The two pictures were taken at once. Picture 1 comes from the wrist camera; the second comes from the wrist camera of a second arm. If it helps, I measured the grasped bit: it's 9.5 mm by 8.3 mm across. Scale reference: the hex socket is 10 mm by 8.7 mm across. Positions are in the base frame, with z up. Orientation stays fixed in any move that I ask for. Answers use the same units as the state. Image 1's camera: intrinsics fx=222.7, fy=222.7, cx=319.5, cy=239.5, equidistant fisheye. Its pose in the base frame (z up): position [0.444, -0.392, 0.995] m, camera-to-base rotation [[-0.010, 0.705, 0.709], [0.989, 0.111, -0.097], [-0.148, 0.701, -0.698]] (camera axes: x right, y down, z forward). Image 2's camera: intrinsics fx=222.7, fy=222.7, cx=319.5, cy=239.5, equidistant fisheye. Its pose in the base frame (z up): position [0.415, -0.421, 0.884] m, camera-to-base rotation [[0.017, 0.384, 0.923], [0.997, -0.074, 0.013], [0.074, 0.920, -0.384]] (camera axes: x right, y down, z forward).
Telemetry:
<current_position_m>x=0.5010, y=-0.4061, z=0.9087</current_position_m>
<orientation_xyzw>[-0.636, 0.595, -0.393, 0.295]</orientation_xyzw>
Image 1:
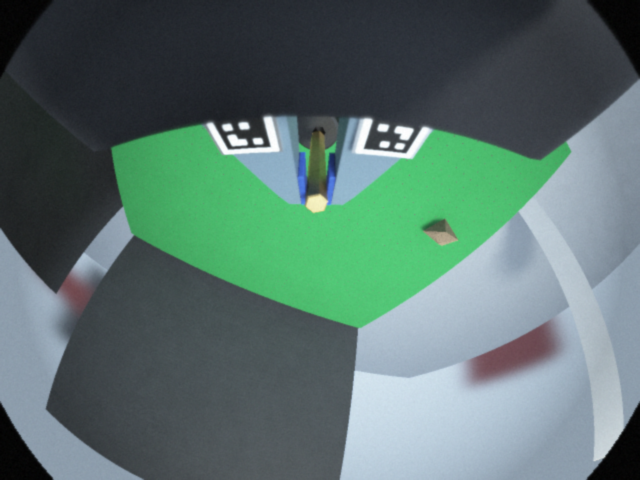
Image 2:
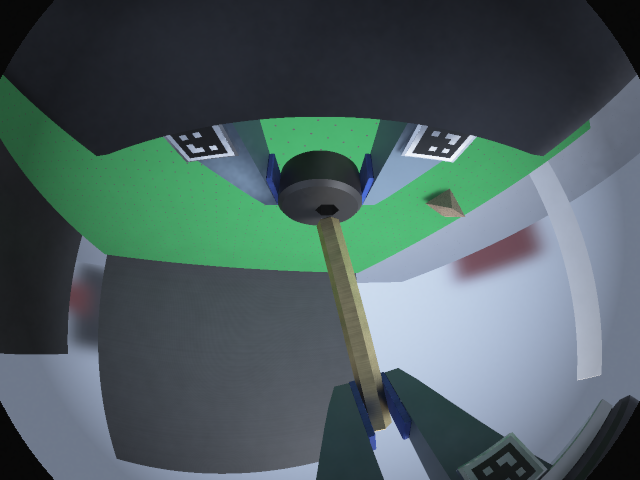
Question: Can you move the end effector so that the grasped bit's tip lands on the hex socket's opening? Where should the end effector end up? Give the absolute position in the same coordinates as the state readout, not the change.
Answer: x=0.4989, y=-0.4058, z=0.9045
